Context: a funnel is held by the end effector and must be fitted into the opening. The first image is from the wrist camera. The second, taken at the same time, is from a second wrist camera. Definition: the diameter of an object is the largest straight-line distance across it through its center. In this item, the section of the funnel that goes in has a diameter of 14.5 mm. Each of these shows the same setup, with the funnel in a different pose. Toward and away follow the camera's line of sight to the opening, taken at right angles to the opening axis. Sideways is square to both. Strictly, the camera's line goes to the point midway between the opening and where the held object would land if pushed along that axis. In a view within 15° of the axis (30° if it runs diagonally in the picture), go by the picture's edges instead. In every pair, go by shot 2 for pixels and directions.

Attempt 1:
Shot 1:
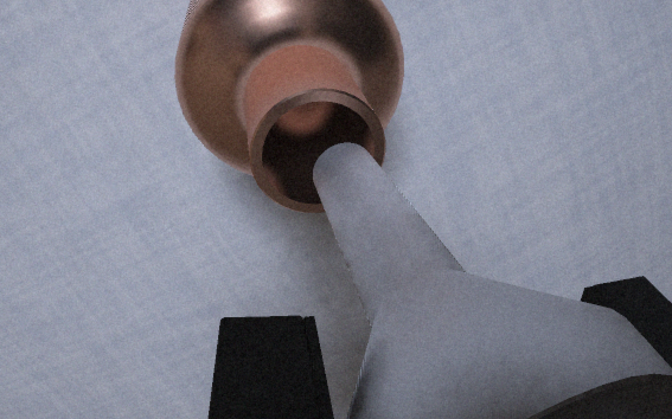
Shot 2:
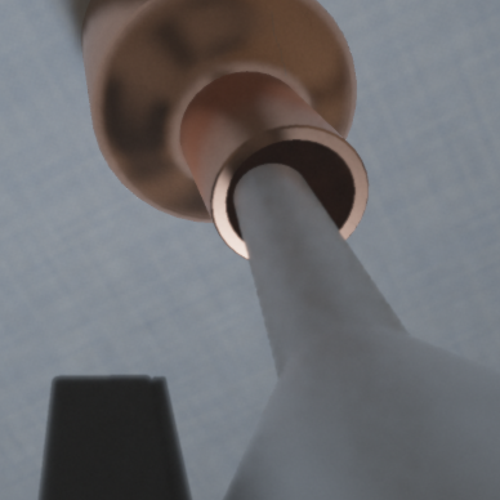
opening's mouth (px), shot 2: (290, 199)
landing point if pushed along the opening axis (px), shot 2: (265, 188)

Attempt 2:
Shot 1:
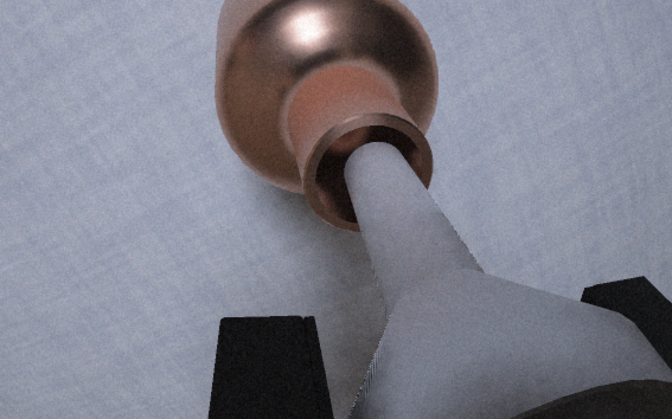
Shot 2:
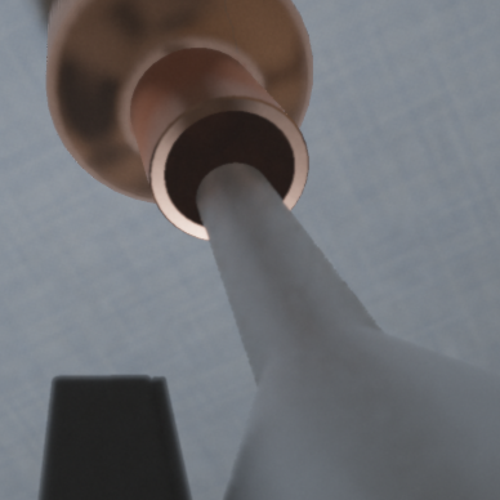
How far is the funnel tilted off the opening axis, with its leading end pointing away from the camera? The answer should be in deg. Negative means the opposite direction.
0
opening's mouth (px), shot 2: (229, 172)
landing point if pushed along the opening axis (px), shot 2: (228, 188)

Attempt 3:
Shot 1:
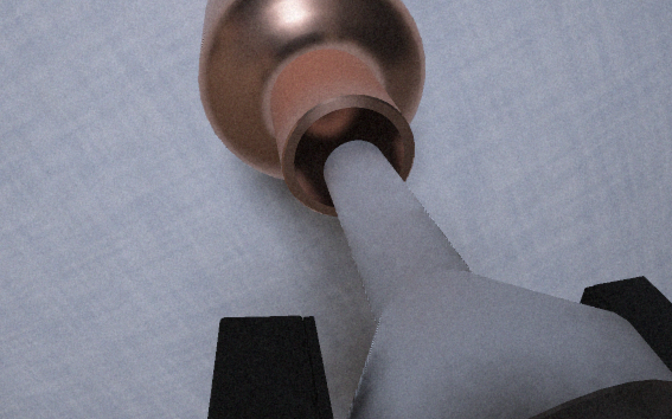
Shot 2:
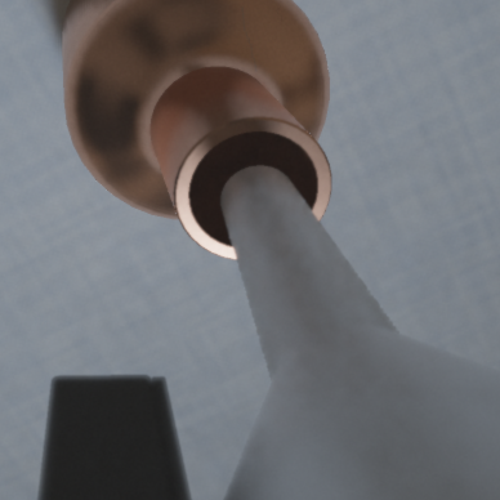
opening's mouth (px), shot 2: (253, 192)
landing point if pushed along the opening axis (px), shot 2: (252, 190)

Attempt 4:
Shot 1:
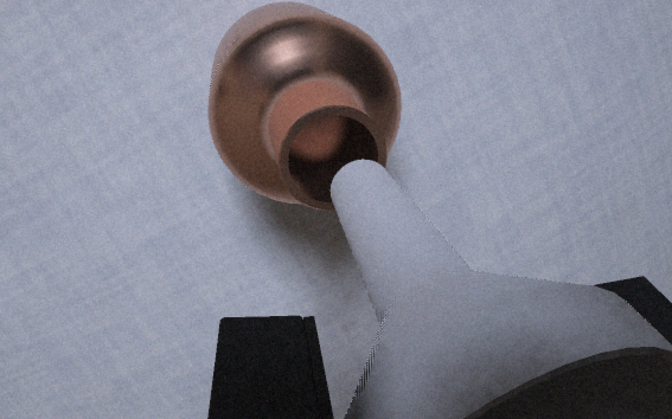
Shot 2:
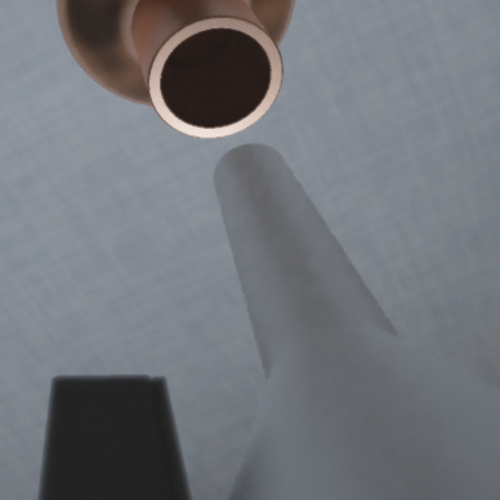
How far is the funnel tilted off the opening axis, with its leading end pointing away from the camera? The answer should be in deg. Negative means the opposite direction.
4
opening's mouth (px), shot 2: (215, 80)
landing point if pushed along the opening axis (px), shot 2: (213, 96)

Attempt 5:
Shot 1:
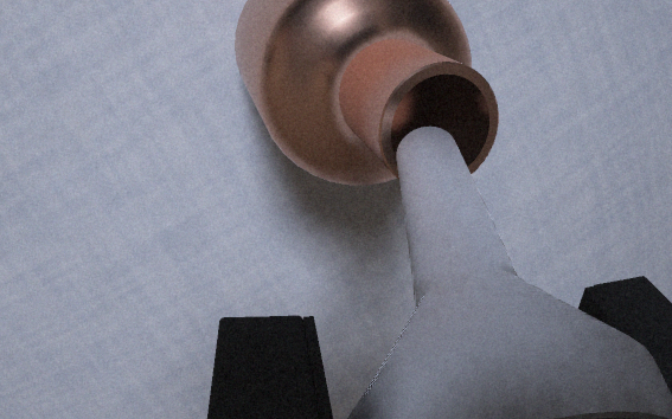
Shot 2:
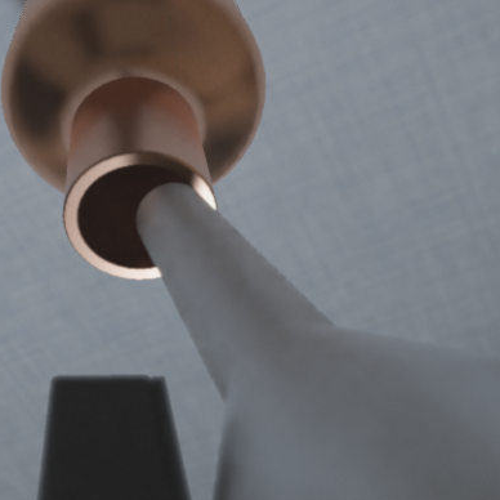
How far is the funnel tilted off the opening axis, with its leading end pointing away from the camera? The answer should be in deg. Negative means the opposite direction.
9
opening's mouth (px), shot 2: (139, 219)
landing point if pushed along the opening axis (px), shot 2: (169, 202)

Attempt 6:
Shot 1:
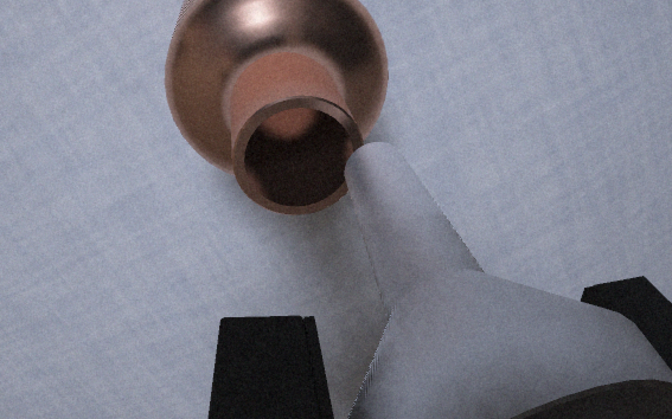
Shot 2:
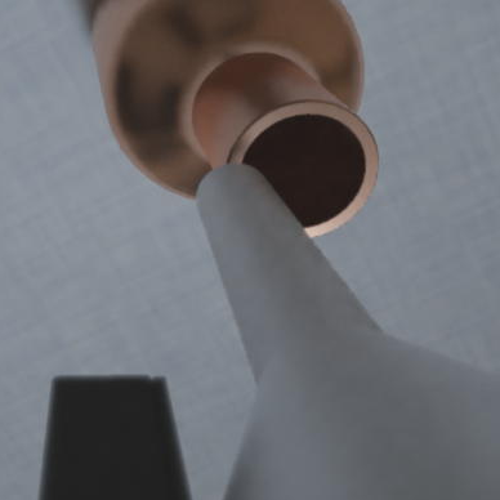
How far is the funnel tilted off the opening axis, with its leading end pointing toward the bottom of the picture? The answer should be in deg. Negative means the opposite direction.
0
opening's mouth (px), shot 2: (302, 173)
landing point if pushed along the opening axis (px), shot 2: (222, 177)
